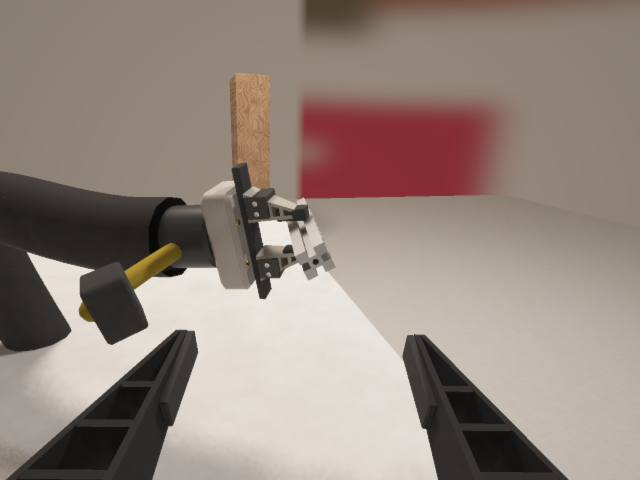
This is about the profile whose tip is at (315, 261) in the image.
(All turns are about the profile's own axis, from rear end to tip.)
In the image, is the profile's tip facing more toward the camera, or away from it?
Toward

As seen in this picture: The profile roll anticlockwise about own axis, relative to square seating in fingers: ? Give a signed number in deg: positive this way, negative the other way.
18
